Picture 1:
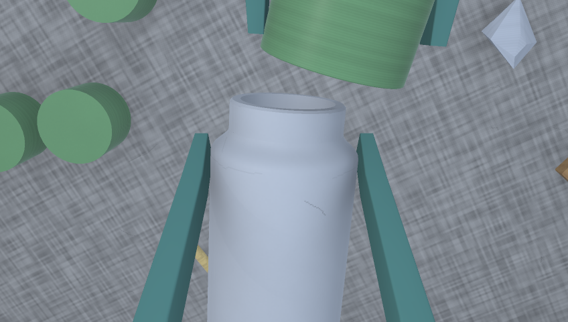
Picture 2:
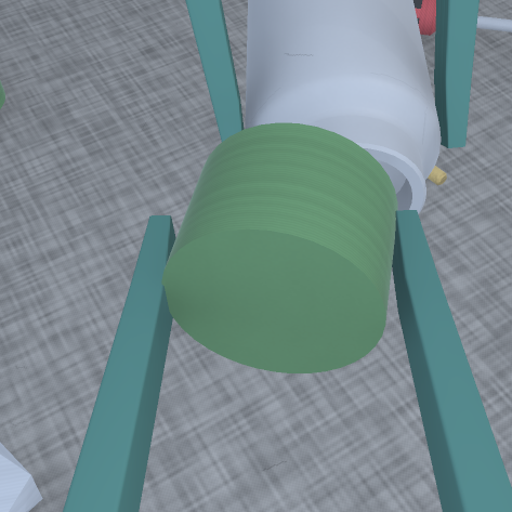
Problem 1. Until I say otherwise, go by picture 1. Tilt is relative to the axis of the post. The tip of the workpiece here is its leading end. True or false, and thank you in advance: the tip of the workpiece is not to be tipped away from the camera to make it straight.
True
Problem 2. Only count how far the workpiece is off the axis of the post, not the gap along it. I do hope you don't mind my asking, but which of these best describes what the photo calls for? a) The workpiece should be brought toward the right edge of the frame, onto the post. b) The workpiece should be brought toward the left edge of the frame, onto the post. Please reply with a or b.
b
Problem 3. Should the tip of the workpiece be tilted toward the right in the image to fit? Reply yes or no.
yes
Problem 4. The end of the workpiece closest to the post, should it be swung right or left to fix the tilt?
It should be swung right.
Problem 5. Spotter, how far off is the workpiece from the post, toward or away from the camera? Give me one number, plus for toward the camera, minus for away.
+15 mm
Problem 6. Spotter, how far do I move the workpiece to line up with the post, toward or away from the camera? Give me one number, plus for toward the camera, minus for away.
-15 mm
